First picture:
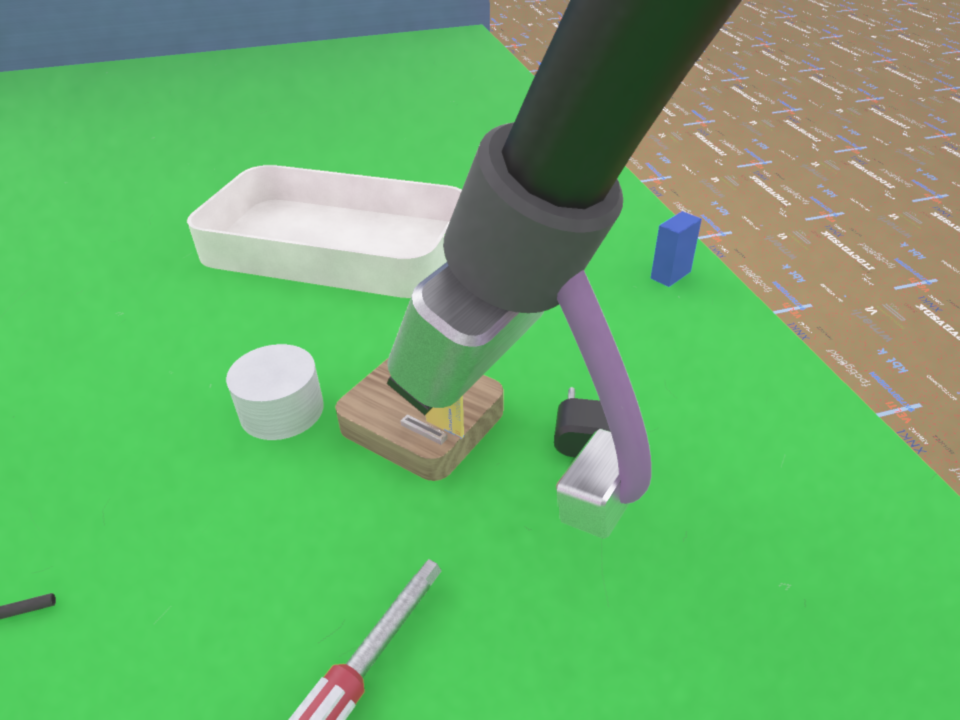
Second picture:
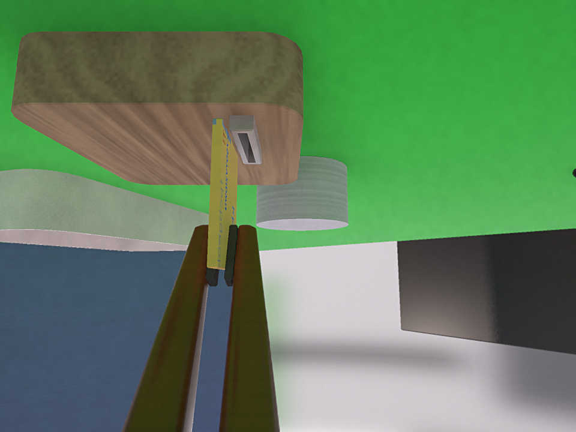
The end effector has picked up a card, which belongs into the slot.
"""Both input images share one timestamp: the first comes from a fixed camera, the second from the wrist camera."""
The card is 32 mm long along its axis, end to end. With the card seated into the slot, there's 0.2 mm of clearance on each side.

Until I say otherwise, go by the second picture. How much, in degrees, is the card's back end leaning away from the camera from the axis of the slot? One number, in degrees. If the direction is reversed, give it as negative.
-1
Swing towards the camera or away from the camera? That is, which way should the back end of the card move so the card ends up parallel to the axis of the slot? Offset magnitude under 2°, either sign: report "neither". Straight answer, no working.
neither
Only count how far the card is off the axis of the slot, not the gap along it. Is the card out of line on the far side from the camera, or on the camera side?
On the camera side, 11 mm.
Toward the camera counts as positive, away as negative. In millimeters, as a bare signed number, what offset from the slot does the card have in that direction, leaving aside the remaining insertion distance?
11
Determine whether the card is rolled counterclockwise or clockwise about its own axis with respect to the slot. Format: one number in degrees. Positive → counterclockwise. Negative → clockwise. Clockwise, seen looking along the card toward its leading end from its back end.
0
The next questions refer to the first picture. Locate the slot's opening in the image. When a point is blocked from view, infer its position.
(423, 426)
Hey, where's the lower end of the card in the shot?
(444, 428)
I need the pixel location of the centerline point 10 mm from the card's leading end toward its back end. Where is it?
(444, 415)
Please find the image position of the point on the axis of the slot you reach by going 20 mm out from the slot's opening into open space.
(420, 400)
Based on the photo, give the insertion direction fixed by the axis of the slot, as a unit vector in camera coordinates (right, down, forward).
[0.02, 0.76, 0.65]
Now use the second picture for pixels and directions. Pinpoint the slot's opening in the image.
(247, 149)
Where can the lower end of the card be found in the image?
(227, 139)
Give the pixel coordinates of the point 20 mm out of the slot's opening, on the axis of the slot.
(246, 219)
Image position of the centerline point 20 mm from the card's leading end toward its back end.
(224, 218)
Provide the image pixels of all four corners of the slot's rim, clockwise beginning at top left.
(237, 133), (247, 133), (255, 162), (248, 162)
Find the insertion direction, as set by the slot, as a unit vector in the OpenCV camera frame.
[0.00, -0.99, 0.15]
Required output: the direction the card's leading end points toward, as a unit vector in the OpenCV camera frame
[0.00, -0.99, 0.17]
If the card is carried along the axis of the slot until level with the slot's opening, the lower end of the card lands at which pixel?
(227, 133)
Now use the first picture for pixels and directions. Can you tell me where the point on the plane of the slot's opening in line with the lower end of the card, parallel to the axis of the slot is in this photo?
(444, 430)
